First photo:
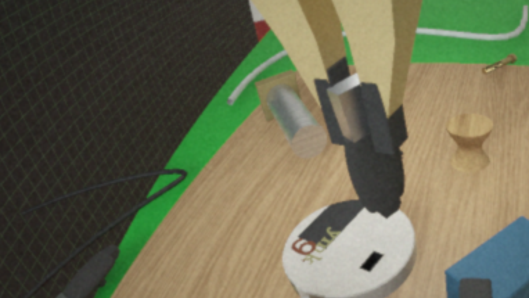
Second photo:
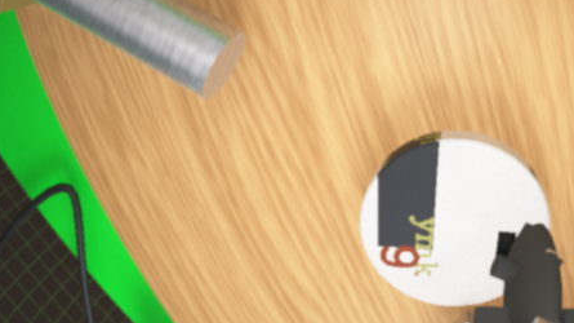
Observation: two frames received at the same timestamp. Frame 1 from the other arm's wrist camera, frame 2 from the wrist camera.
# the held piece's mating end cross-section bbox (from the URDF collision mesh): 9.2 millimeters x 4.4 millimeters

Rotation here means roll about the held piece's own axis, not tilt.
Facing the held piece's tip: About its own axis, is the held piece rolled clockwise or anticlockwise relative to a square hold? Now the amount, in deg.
anticlockwise, 23.2 deg

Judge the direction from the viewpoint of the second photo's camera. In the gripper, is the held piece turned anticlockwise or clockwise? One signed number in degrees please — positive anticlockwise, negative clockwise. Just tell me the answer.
-23.2

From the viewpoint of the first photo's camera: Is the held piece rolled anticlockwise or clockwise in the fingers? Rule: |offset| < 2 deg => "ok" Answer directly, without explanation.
clockwise

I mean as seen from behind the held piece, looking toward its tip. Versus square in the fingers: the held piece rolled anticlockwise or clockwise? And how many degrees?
clockwise, 23.2 deg
